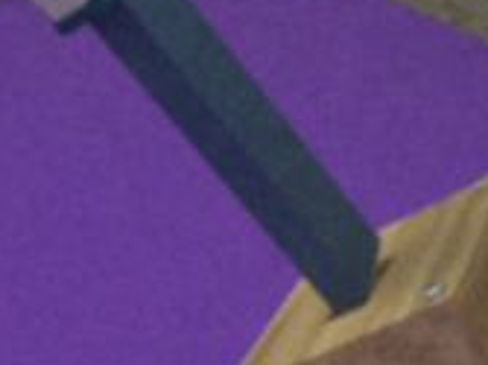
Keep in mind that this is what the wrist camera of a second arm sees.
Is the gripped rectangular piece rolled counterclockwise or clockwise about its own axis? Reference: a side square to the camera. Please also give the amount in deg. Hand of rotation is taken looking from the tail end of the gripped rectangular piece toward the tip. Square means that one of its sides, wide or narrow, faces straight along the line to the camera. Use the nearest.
31° clockwise
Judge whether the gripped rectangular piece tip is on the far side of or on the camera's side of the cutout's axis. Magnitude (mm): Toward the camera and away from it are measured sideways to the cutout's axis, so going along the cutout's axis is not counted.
Hard to tell from this view: somewhere between 8.0 mm to the camera's side and 3.0 mm to the far side. I'd look again from closer, or from another side.
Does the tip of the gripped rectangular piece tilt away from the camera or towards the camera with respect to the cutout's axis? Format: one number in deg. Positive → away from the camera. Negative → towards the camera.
9
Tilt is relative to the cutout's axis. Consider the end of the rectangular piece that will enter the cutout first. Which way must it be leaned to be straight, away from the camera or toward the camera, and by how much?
Toward the camera, 9°
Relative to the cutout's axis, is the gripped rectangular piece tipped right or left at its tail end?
left
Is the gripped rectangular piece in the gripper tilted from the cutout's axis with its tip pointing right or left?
right
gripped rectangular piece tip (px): (360, 278)
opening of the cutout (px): (357, 289)
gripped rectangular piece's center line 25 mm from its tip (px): (298, 202)
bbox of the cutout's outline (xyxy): [320, 255, 393, 324]
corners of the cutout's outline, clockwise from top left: (351, 275), (393, 255), (364, 304), (320, 324)
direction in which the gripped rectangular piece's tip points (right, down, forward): [0.55, 0.72, 0.42]
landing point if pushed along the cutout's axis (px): (365, 285)
